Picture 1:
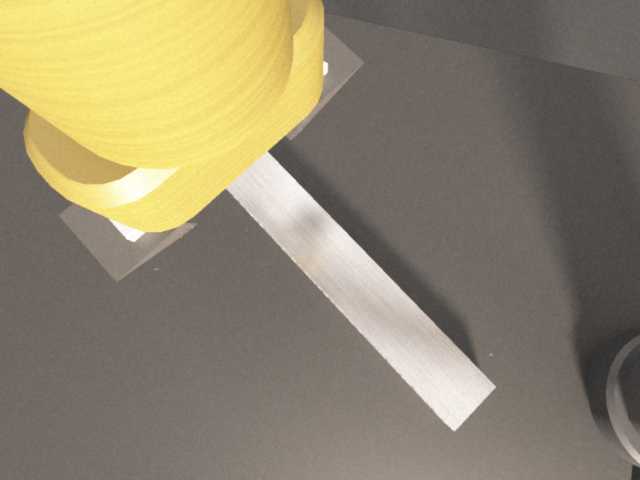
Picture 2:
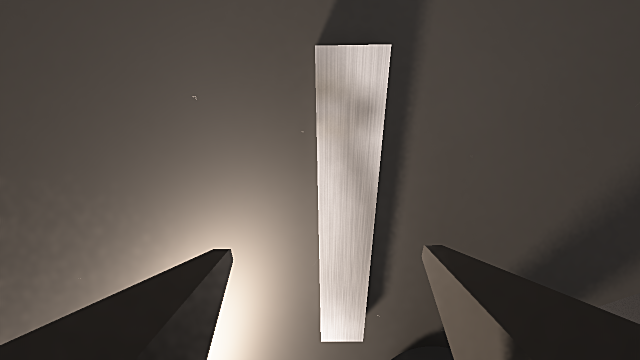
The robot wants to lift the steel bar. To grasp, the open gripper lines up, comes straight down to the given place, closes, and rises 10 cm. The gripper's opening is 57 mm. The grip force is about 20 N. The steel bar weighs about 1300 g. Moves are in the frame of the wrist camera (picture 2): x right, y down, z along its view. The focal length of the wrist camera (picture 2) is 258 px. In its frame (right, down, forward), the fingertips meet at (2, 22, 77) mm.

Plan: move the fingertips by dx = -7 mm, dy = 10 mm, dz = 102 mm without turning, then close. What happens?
A finger hits the steel bar on the way in.
